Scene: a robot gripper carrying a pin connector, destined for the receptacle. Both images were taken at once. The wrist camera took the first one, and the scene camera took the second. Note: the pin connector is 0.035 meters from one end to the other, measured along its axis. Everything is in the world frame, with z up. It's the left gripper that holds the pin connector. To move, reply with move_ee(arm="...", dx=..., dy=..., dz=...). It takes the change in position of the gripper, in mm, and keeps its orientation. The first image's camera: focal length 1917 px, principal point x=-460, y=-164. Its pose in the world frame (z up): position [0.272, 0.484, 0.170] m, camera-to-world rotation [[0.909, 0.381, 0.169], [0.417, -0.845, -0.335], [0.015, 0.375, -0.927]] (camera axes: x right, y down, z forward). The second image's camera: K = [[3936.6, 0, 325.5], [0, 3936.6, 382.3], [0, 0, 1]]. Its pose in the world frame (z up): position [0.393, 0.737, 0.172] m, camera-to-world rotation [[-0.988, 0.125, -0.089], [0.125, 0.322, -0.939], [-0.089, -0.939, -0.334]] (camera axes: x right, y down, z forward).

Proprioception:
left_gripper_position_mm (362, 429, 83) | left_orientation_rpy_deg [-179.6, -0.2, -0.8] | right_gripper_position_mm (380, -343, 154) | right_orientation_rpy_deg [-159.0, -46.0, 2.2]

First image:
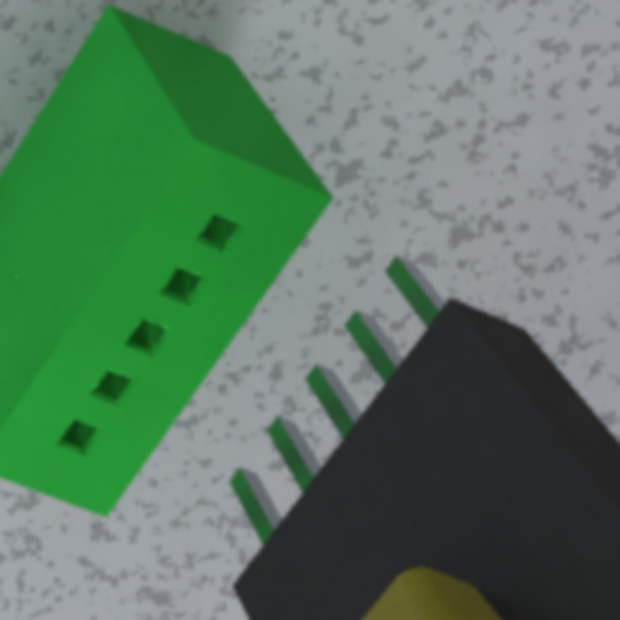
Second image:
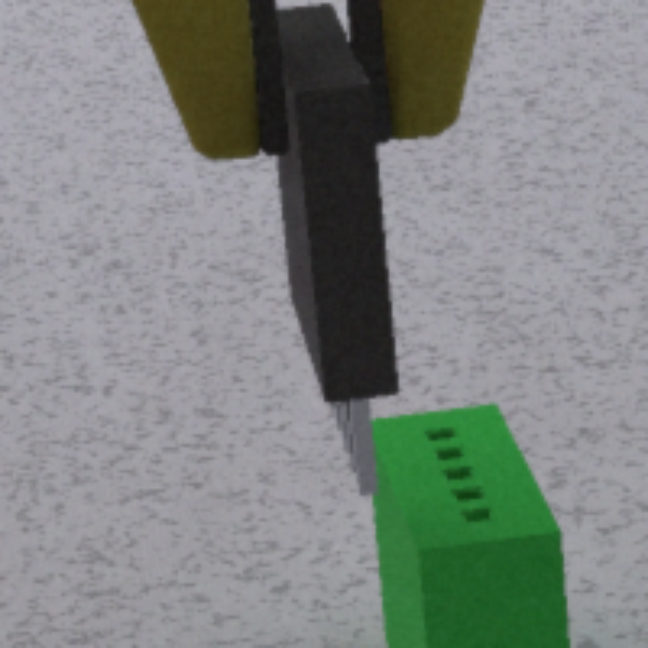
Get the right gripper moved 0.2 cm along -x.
move_ee(arm="right", dx=-2, dy=0, dz=0)

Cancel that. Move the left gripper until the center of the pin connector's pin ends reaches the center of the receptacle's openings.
move_ee(arm="left", dx=-9, dy=-5, dz=-5)
